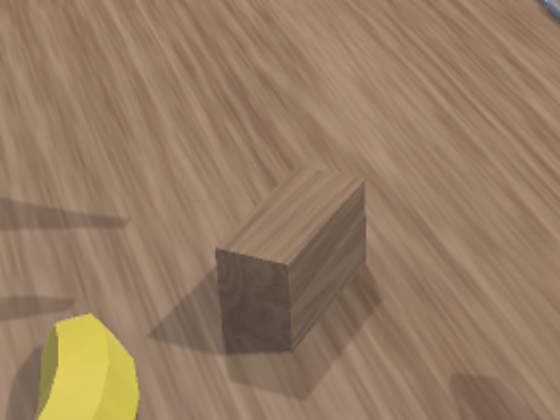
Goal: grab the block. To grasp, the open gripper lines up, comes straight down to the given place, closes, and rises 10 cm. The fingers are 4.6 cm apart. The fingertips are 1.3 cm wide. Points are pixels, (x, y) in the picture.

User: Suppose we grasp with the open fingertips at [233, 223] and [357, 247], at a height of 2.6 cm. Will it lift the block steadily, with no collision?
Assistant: Yes.
